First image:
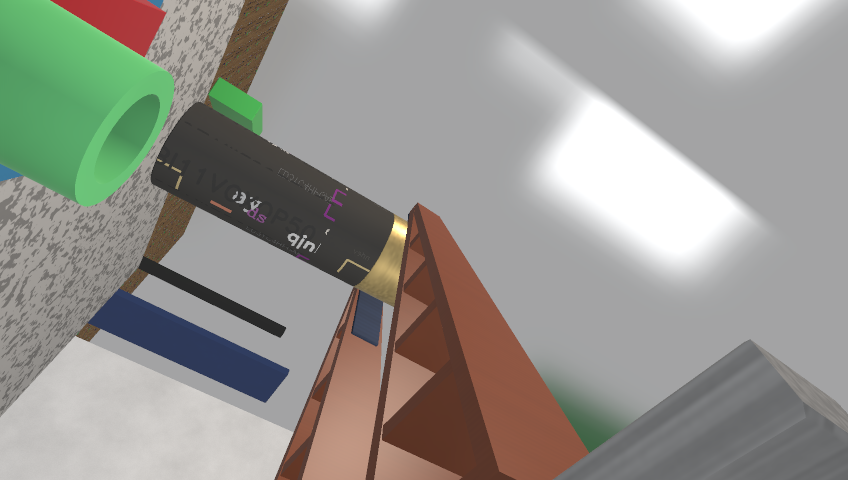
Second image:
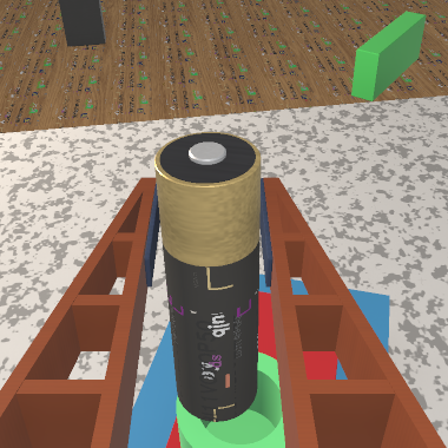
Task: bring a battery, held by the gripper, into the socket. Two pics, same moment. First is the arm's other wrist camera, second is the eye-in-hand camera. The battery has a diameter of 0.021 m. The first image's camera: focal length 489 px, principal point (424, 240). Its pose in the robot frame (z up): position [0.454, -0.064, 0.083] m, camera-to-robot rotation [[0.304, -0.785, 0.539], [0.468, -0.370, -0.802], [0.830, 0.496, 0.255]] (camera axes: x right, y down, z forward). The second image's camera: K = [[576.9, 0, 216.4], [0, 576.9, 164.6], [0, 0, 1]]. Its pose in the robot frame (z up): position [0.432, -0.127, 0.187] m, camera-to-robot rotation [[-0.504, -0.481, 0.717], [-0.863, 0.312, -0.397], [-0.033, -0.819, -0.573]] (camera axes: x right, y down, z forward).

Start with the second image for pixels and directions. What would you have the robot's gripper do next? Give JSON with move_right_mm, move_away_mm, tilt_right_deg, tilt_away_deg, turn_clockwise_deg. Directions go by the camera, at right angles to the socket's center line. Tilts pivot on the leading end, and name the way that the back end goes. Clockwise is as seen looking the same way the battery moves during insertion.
{"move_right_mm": 6.0, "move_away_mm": 0.9, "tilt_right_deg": 0, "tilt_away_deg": -3, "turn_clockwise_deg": 0}
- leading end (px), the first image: (175, 142)
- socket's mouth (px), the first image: (129, 139)
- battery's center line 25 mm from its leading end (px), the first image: (279, 198)
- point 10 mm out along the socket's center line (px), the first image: (172, 163)
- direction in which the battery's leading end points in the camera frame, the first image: [-0.83, -0.47, -0.30]
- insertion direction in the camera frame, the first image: [-0.83, -0.50, -0.26]
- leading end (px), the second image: (217, 386)
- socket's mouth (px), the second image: (240, 403)
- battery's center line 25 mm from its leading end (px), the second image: (214, 318)
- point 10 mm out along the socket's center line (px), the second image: (239, 380)
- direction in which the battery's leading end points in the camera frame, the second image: [0.03, 0.85, 0.53]
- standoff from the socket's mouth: 9.3 mm
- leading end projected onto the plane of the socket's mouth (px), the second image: (218, 406)
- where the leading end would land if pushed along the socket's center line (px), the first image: (134, 118)

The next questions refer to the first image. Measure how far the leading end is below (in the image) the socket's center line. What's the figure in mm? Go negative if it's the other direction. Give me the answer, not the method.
-4.5

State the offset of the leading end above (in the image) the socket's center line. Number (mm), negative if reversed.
4.5
